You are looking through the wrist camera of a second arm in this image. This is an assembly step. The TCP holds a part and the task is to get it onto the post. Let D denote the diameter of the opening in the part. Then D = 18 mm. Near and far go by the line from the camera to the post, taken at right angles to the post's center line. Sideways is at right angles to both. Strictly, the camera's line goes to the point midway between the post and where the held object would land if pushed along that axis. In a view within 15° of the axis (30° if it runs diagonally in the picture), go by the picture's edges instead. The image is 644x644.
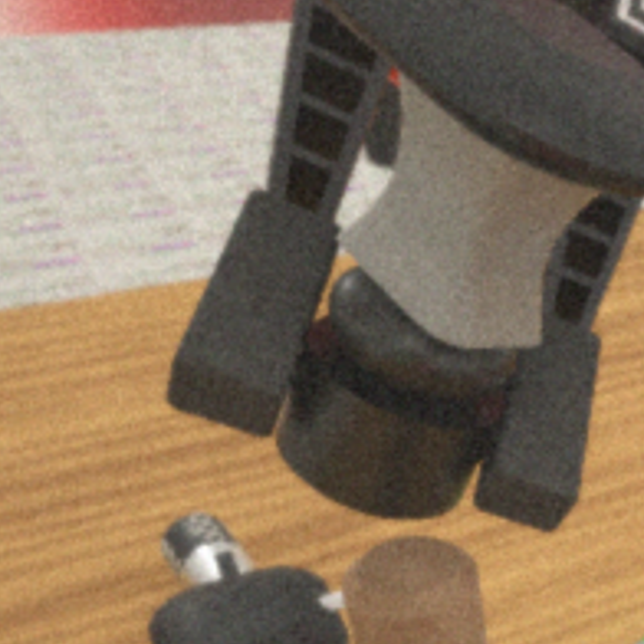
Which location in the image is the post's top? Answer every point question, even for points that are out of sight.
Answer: [408, 565]

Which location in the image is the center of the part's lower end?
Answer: [373, 461]

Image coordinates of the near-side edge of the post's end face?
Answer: [414, 595]

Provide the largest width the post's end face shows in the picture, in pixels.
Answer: 106

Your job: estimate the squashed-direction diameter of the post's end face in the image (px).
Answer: 59

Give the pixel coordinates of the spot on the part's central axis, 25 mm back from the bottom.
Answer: [446, 278]

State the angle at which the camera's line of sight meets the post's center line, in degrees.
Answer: 54

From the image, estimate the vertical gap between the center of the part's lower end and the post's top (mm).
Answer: 14.5

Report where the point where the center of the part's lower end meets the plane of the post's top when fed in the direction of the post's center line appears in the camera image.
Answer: [392, 559]

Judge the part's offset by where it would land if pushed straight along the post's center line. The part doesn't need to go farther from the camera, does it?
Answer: No, it doesn't.

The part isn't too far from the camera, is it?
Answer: Yes, it is.

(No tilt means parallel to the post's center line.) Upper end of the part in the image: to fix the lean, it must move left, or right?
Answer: left

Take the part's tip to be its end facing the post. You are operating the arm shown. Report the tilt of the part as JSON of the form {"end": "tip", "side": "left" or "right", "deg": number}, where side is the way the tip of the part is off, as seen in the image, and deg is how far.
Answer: {"end": "tip", "side": "left", "deg": 25}
